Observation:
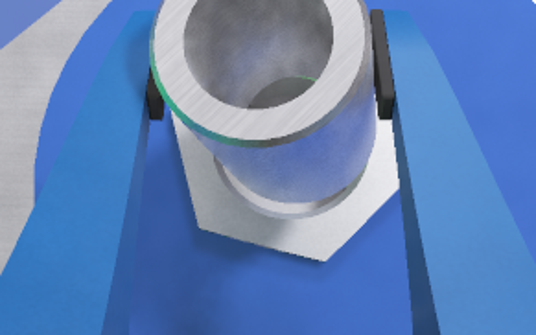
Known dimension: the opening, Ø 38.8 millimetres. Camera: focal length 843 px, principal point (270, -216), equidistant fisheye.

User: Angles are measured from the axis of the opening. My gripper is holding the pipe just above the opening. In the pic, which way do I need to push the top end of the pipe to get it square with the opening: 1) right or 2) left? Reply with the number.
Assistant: 1
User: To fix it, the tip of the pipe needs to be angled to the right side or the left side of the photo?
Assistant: It needs to be angled to the left side.
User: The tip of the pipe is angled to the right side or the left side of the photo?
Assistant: It is angled to the right side.
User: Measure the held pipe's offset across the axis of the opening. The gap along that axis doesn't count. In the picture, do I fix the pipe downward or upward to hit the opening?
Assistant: Fix it upward in the picture.
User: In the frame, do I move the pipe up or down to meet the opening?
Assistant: up
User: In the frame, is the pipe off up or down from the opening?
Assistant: down
